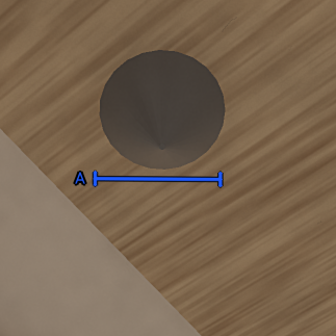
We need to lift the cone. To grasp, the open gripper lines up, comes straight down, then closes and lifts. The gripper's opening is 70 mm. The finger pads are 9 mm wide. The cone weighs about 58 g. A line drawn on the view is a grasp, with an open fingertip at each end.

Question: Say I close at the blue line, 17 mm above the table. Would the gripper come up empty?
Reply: Yes
